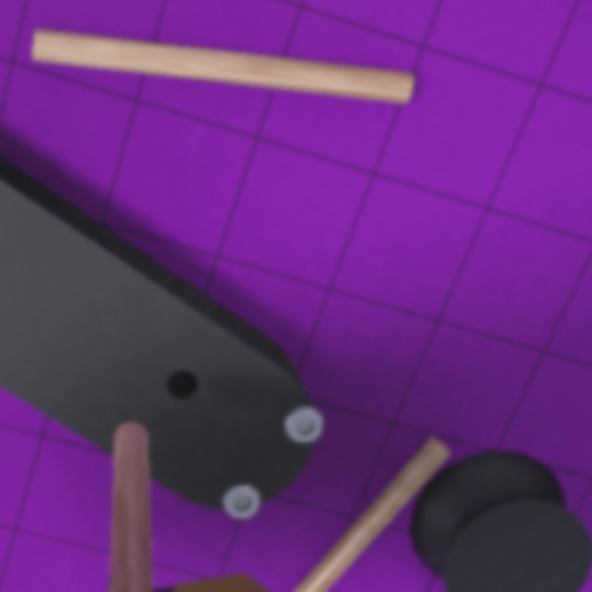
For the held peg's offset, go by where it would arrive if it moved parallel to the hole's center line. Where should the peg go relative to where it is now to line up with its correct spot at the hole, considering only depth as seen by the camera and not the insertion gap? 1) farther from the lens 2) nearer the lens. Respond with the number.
1
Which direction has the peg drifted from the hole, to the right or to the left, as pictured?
It has drifted to the left.
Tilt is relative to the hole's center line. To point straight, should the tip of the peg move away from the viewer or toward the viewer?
toward
